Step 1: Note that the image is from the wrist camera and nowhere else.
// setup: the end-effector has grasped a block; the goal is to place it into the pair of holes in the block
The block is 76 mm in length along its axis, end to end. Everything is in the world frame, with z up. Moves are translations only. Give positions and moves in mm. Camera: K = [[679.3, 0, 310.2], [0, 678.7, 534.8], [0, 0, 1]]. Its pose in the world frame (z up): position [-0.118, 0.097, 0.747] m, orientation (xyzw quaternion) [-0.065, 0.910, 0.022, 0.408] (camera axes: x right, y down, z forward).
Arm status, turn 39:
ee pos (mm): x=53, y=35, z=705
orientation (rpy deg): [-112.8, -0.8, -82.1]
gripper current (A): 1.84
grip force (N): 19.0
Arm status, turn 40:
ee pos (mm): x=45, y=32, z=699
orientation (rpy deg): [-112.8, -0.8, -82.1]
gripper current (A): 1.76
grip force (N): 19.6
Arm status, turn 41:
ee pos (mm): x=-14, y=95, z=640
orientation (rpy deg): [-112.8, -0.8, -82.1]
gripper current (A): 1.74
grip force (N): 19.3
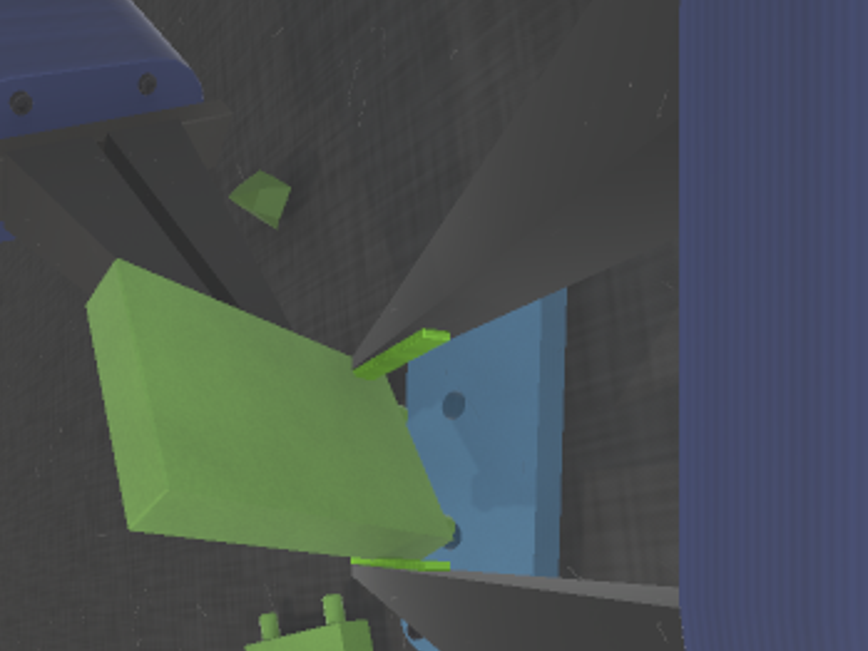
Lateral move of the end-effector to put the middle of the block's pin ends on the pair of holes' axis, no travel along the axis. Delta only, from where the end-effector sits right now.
x=-3, y=-1, z=0
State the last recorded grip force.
19.3 N
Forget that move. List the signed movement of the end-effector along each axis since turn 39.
x=-67, y=60, z=-65
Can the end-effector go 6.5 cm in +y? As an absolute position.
x=-14, y=160, z=640
